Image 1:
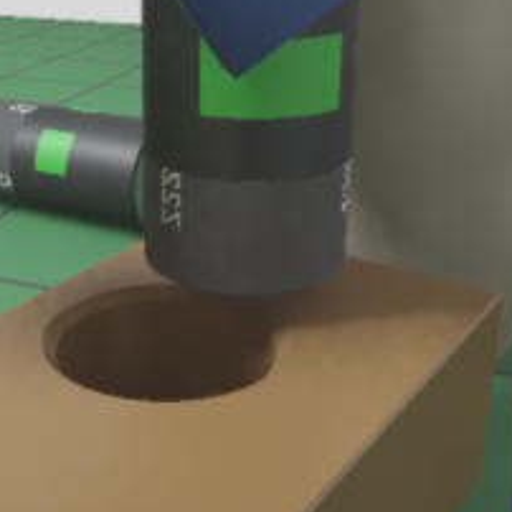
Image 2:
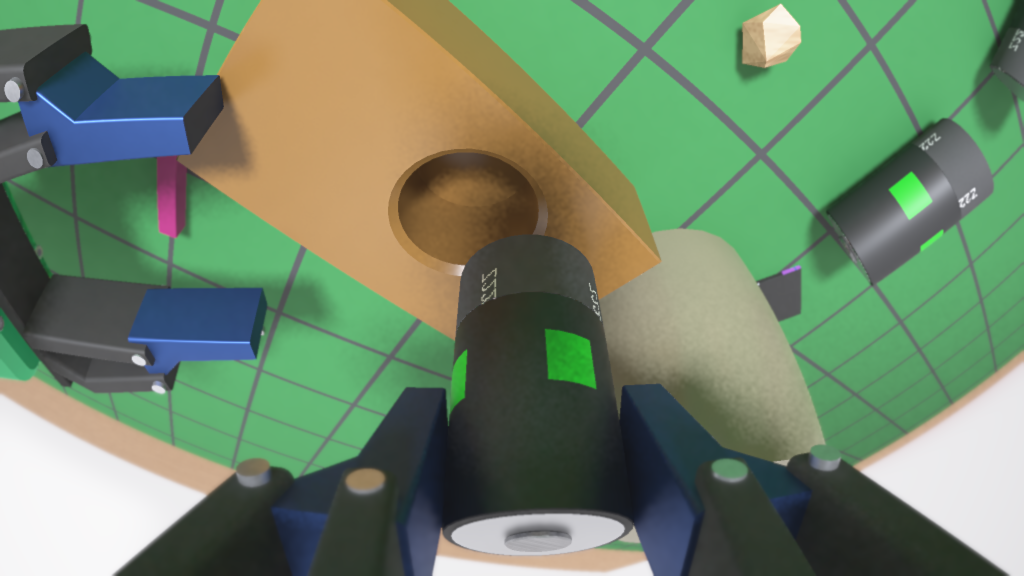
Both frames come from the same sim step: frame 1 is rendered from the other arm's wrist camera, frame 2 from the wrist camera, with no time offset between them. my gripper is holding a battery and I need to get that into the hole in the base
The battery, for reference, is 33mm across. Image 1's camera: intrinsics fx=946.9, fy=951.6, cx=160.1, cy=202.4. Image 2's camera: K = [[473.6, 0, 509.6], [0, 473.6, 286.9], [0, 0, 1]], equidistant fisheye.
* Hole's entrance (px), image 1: (165, 335)
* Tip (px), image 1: (243, 254)
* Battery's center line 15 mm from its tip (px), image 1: (246, 167)
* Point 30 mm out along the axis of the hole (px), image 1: (164, 143)
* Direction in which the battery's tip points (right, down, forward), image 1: [0.01, 0.94, 0.34]
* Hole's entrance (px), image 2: (467, 219)
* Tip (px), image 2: (527, 285)
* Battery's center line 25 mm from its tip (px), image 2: (531, 369)
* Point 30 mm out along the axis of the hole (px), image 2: (458, 317)
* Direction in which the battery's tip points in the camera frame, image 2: [-0.01, -0.71, 0.70]
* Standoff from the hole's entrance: 6 mm
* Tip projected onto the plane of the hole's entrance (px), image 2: (526, 268)
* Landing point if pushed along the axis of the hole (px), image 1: (243, 288)

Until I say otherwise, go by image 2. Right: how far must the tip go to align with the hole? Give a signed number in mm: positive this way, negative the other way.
-15

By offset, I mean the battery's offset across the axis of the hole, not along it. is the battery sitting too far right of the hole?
yes

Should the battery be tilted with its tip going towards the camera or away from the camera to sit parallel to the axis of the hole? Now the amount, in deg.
0.0°

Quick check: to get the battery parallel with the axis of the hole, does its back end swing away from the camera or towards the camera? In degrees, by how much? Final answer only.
0.0°

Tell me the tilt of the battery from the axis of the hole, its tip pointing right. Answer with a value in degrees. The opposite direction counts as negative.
0.0

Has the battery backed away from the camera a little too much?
Yes

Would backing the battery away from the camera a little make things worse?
Yes
